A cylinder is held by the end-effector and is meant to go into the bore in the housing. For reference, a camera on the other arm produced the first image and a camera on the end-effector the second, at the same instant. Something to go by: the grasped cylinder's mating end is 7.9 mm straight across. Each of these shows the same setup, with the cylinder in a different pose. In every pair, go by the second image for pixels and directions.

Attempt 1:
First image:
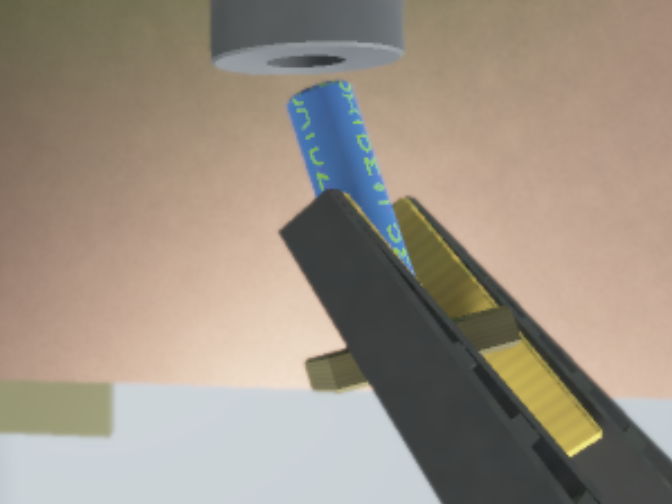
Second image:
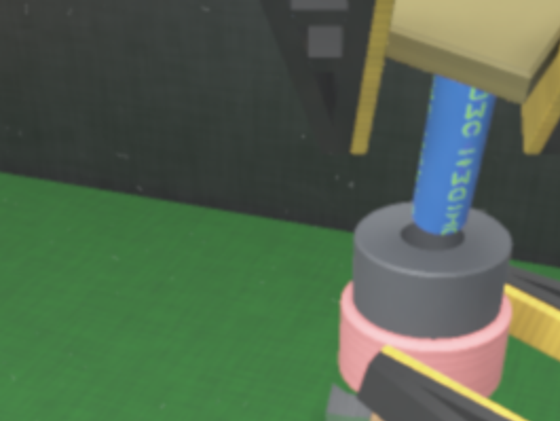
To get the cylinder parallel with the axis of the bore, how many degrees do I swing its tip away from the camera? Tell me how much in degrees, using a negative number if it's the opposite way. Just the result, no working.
-18

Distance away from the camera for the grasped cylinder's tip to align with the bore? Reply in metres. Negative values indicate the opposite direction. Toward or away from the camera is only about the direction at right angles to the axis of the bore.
0.0015
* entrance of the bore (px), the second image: (432, 235)
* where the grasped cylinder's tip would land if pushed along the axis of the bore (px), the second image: (436, 240)

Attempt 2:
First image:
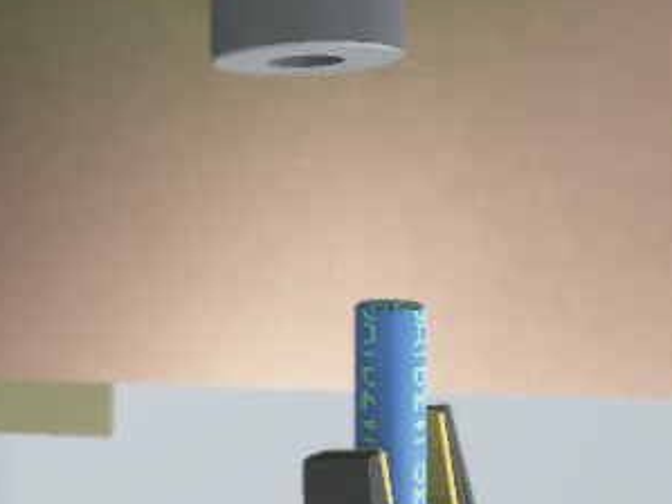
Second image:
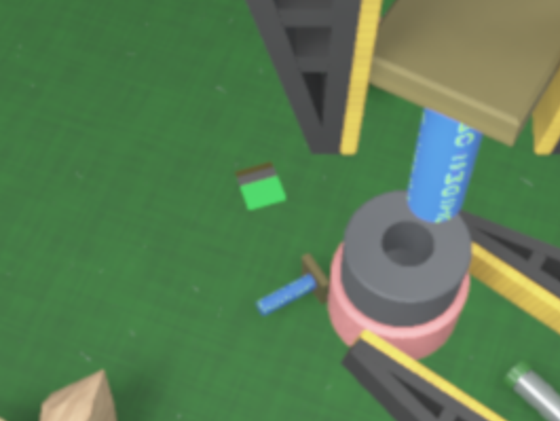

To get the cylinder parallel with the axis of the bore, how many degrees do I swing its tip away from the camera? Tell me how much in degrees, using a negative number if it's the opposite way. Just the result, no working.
0

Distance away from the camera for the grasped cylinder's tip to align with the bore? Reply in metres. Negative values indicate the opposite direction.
0.0095
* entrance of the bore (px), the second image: (408, 243)
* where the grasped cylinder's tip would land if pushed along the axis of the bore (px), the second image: (408, 293)

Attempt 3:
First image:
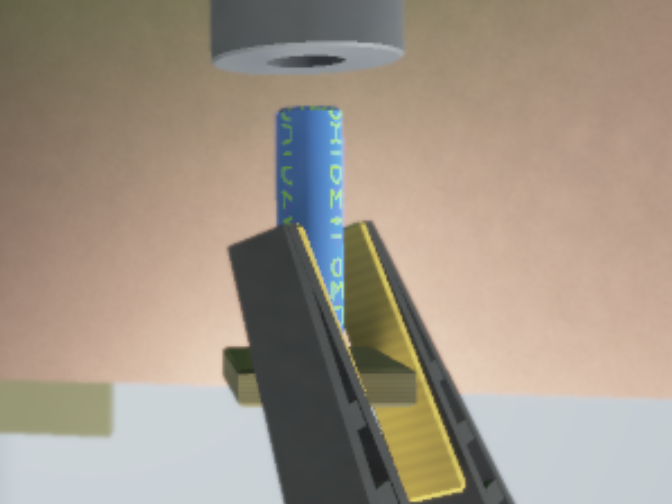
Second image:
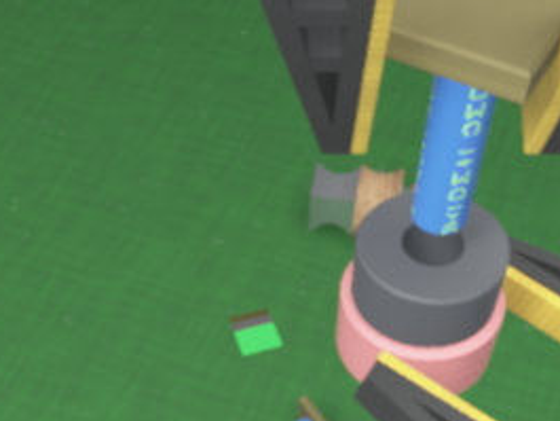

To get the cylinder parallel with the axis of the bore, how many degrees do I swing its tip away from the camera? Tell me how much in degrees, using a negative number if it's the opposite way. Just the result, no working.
0

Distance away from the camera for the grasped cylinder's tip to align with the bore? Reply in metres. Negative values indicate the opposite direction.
0.0003
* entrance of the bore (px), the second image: (433, 242)
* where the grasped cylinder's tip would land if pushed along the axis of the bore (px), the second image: (433, 244)

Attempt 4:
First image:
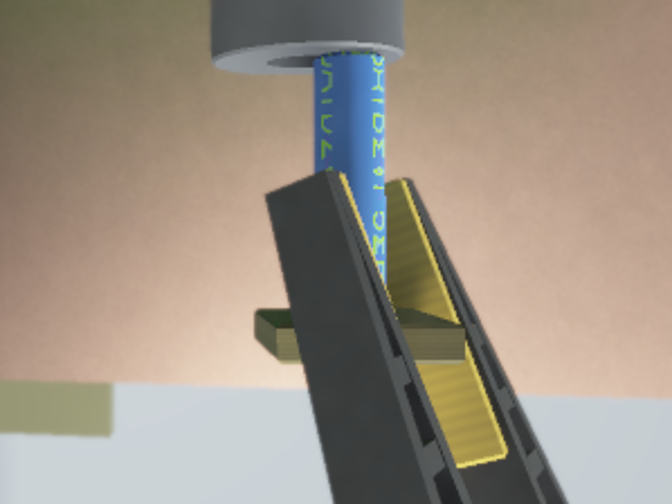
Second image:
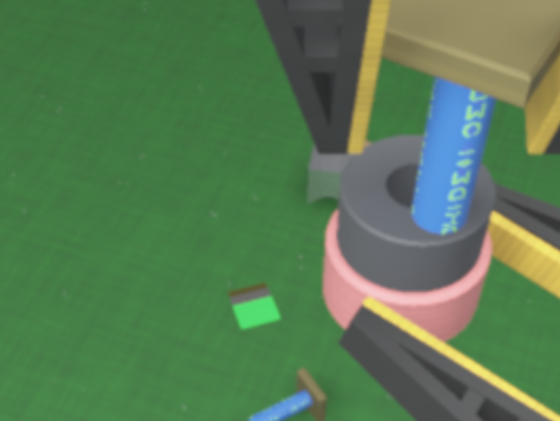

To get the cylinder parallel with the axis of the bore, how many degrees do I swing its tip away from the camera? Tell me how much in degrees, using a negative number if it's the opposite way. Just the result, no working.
0

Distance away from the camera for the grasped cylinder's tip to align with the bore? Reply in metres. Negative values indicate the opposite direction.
0.0054
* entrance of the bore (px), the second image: (417, 186)
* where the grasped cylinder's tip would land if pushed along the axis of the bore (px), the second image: (438, 216)
